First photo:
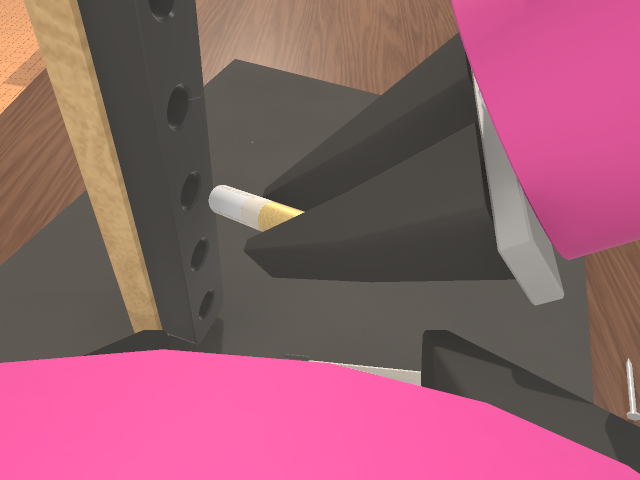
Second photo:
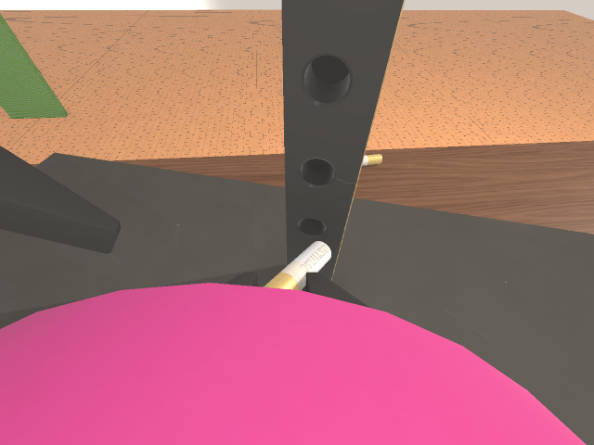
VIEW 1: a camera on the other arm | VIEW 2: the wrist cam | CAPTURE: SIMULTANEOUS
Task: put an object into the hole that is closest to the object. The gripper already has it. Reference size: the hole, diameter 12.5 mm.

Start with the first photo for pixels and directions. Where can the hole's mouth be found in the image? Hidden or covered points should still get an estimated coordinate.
(191,191)

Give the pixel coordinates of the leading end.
(220,198)

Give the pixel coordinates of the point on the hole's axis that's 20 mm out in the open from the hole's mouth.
(244,206)

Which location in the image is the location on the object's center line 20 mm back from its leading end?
(255,211)

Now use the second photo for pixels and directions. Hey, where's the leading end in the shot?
(321,251)

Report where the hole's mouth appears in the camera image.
(311,228)

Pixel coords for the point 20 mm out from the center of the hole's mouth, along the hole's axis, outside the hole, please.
(304,265)

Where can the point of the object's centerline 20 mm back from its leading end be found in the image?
(298,273)

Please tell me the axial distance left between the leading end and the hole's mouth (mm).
8

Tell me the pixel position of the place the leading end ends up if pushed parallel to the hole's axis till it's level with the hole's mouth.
(323,238)

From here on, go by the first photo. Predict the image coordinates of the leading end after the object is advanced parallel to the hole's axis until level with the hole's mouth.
(201,193)

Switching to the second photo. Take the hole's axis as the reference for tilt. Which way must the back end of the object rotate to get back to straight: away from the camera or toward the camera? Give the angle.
Away from the camera, 21°

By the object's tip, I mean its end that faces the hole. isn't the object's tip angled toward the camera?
no

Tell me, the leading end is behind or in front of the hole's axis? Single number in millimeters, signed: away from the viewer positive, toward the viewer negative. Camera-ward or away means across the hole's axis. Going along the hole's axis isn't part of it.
6

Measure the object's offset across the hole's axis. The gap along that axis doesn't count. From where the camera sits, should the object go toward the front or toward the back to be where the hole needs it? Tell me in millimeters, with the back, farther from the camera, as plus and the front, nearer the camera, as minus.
-6 mm

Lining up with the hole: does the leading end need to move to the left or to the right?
left

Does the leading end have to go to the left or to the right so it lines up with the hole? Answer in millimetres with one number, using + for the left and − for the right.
6

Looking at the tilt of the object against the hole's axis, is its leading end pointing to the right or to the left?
right
